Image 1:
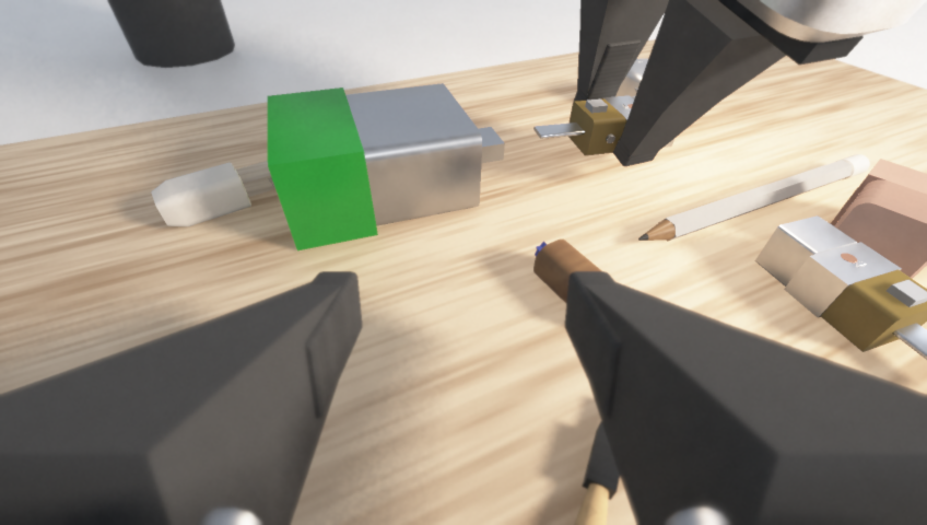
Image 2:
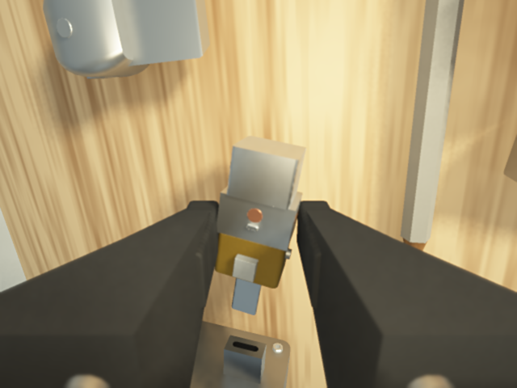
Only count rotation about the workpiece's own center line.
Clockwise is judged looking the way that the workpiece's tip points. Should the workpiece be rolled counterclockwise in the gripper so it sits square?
yes

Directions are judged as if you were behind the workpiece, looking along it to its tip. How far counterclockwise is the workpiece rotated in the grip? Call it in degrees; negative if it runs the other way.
-15

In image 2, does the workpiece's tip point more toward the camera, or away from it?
away

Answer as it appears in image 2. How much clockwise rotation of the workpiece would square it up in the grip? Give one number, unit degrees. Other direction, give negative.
-15

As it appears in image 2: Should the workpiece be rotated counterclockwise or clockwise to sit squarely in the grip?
counterclockwise
